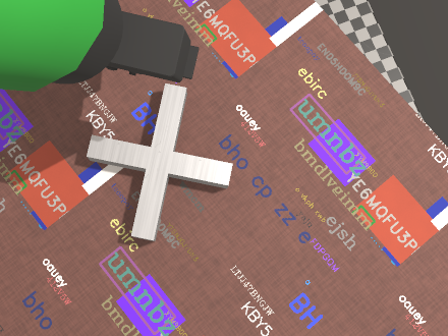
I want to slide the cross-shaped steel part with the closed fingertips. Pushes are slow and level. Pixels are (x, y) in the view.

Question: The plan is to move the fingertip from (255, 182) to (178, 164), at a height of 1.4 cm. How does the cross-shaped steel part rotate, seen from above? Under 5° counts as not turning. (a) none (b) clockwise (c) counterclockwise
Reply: a
